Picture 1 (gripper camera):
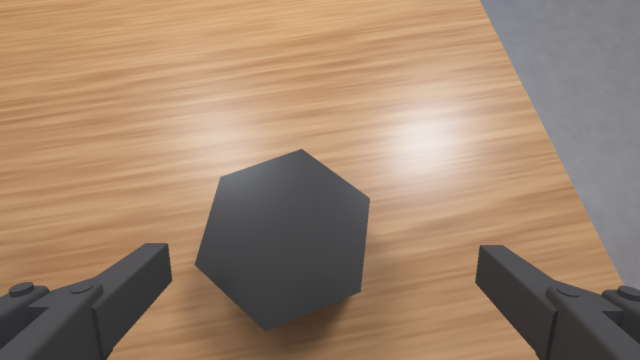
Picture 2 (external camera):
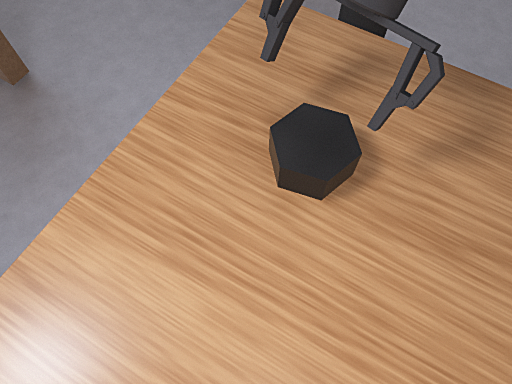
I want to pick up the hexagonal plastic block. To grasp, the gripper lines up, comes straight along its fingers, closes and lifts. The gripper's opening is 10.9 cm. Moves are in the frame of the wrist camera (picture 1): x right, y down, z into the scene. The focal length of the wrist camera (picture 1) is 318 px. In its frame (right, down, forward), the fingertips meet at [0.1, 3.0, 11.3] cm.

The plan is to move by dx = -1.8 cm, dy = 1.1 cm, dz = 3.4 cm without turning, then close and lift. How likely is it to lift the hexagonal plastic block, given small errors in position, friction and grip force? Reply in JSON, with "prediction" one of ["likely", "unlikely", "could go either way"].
{"prediction": "could go either way"}
